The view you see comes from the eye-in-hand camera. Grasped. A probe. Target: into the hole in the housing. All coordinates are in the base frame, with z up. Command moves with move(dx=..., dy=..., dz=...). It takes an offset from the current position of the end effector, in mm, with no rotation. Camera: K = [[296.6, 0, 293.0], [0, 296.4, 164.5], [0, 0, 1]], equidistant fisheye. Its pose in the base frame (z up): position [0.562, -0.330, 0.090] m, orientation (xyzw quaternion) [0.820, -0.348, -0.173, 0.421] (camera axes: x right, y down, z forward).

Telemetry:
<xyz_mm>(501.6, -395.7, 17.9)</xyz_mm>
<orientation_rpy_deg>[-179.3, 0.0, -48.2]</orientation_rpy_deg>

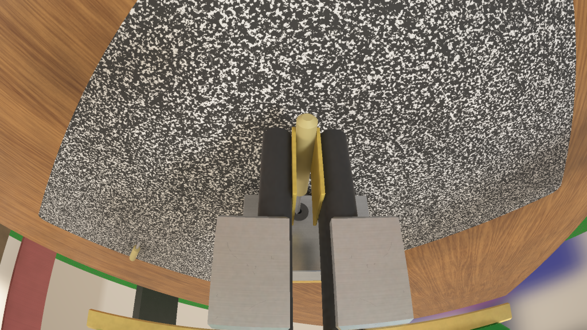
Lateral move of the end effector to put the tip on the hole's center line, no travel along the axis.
move(dx=0.8, dy=-0.9, dz=-1.7)

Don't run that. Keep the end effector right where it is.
move(dx=0.0, dy=0.0, dz=0.0)
